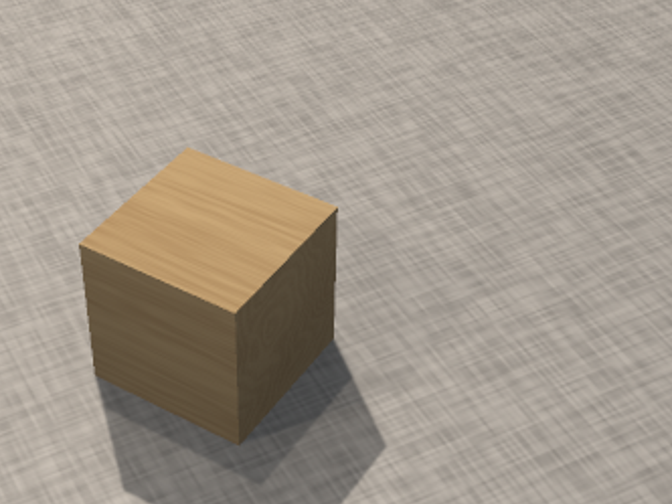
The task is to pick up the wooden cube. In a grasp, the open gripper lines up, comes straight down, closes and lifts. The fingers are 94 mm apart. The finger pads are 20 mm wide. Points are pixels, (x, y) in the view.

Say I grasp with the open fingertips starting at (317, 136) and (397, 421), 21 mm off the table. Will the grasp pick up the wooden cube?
No
